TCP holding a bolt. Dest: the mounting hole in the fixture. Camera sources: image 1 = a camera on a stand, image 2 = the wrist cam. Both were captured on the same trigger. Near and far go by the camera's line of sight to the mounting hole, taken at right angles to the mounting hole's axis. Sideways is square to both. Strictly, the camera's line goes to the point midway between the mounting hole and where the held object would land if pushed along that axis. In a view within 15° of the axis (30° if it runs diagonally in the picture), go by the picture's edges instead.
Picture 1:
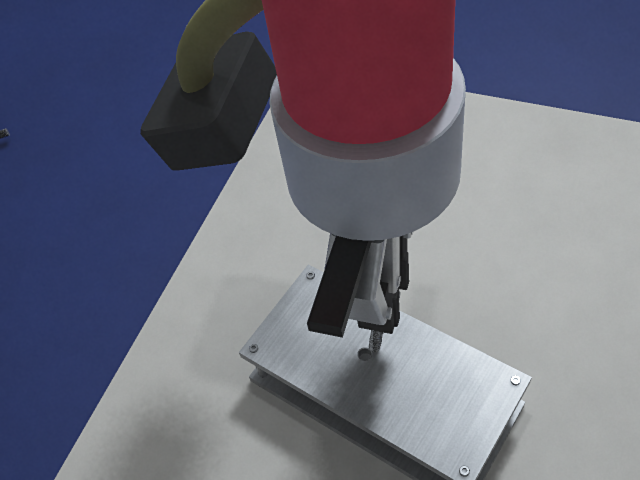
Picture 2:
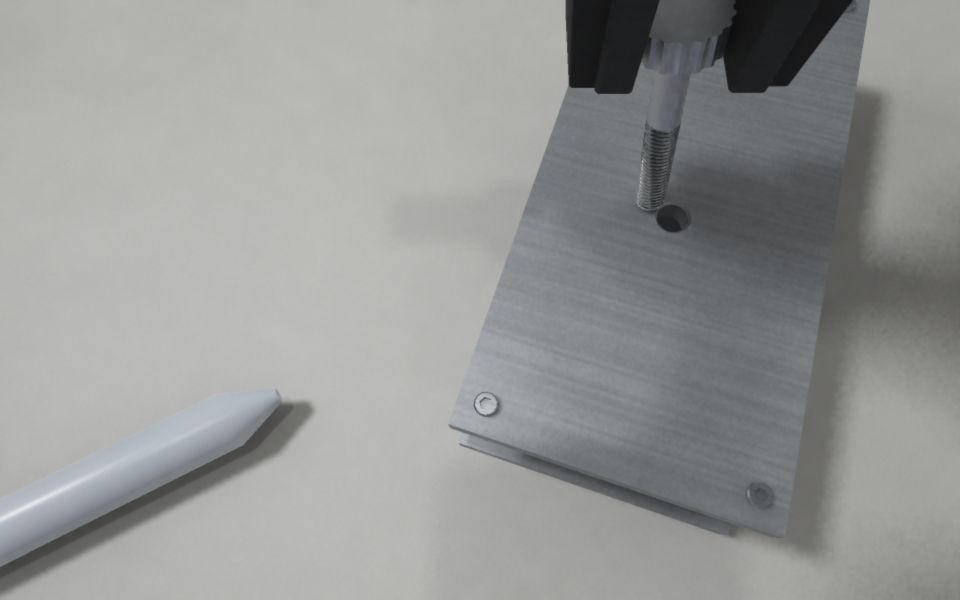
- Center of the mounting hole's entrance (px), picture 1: (364,354)
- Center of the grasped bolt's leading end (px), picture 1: (374,346)
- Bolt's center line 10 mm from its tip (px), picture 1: (376,335)
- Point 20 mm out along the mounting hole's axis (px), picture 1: (362,333)
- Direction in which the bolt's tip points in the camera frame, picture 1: [-0.04, 0.66, 0.75]
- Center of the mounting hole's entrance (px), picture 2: (673,217)
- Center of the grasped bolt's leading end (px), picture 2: (649,199)
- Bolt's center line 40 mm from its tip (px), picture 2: (678,34)
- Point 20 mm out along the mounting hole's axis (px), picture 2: (704,162)
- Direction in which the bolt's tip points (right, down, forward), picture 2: [0.13, 0.45, 0.88]
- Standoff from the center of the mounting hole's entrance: 0.6 mm
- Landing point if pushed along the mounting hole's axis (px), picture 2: (649,201)
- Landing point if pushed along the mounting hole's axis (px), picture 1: (374,347)
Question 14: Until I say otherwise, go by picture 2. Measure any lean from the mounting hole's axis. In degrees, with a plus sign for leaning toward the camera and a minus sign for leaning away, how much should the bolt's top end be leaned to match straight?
+3°
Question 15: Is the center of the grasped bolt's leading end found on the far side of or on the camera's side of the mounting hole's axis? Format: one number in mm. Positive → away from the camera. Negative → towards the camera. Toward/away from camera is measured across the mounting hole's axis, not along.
1.1
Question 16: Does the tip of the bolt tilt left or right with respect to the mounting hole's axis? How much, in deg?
Right, 9°
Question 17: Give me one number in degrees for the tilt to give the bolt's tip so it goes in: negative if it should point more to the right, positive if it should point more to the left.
+9°
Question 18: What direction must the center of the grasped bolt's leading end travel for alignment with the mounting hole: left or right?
Right
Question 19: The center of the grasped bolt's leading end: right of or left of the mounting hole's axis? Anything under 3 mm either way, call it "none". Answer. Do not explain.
Left
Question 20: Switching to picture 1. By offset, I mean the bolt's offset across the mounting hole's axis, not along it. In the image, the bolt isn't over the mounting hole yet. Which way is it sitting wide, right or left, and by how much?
Right, 5.1 mm
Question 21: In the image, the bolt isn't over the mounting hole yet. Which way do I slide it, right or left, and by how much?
Left, 5.1 mm
